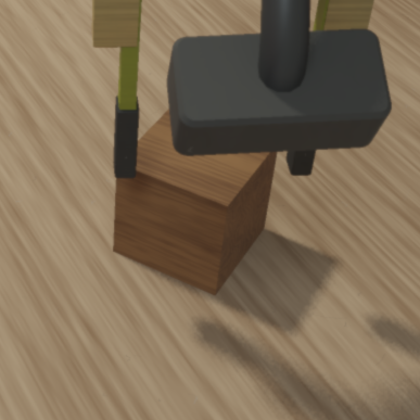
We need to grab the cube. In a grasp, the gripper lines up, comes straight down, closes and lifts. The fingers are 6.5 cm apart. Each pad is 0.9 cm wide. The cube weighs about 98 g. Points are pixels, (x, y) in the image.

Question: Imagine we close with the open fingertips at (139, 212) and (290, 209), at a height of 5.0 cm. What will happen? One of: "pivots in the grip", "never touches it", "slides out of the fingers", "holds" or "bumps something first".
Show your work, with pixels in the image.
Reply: Way in: clear.
The fingers overlap it by 0.5 cm from their tips.
They meet a corner or a slope.
That's too steep for friction to hold.
Answer: slides out of the fingers
